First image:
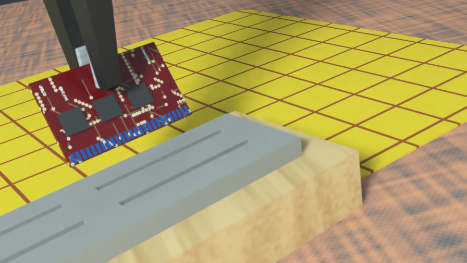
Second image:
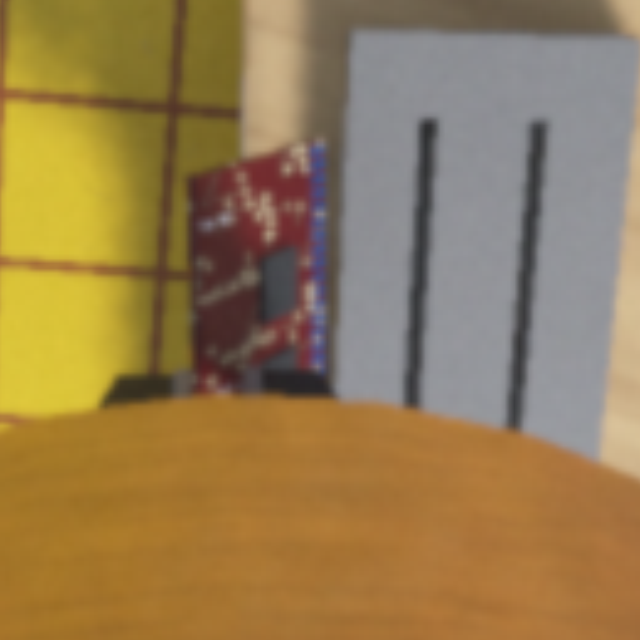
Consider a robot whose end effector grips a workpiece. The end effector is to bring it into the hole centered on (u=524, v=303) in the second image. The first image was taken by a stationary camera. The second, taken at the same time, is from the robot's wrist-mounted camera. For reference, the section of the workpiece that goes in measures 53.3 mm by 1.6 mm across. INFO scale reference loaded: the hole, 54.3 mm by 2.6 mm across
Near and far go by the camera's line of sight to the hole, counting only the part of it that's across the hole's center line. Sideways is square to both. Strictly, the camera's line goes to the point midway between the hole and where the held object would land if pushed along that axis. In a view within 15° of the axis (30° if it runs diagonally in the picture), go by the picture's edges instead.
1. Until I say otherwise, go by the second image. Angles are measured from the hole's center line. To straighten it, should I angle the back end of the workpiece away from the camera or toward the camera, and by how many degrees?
Away from the camera, 18 degrees
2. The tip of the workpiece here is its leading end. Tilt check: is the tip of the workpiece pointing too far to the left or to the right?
right
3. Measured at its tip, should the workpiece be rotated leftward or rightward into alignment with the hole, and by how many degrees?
Leftward, 28°
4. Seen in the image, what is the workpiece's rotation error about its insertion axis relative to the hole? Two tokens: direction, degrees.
anticlockwise 3
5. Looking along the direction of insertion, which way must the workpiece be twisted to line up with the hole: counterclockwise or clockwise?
clockwise
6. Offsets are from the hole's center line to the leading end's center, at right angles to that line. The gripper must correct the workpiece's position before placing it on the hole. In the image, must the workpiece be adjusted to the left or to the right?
To the right
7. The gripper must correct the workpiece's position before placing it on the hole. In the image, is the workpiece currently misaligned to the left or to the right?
To the left
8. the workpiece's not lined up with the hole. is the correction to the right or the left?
to the right
